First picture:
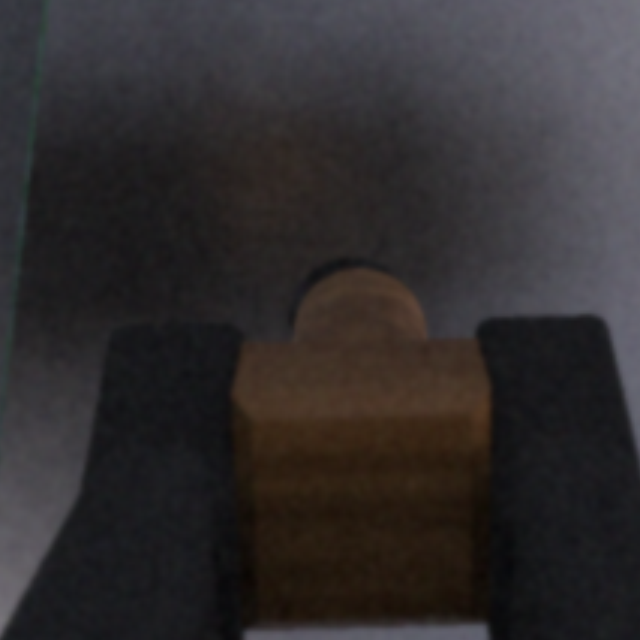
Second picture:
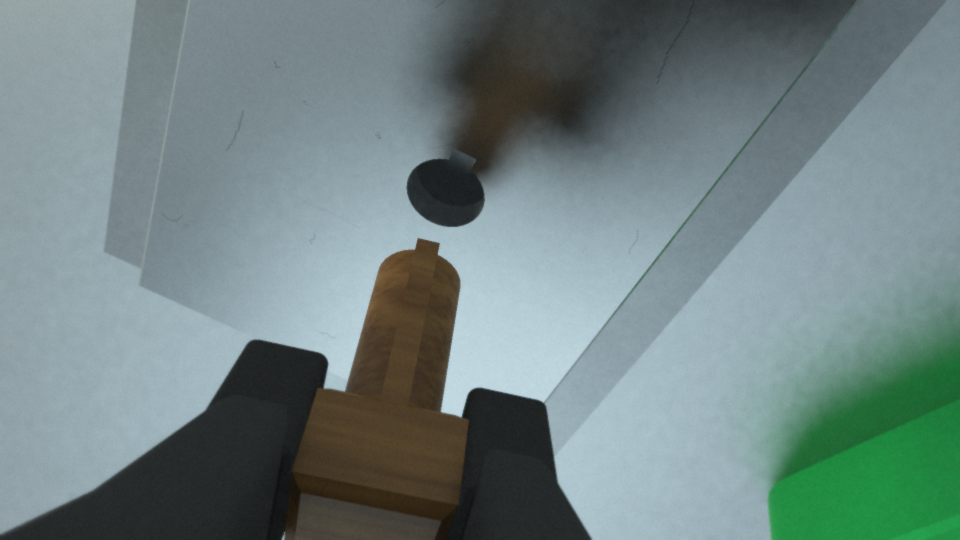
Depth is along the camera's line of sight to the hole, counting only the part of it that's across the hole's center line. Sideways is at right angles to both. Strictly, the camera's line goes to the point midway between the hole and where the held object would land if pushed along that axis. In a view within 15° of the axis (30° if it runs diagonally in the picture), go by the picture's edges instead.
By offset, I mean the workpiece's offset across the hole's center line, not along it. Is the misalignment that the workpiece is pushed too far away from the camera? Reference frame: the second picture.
Yes
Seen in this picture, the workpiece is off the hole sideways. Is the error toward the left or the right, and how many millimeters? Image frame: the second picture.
Toward the right, 1.2 mm
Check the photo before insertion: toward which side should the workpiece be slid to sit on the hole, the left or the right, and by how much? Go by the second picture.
The left, 1.2 mm
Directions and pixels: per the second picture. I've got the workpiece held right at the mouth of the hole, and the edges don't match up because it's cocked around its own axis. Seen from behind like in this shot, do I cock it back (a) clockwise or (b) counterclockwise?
a
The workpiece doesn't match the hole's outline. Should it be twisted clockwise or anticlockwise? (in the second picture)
clockwise
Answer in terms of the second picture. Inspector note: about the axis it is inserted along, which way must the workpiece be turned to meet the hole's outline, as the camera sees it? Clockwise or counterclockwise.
clockwise
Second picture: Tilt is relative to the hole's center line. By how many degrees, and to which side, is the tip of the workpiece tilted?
7.5° to the left
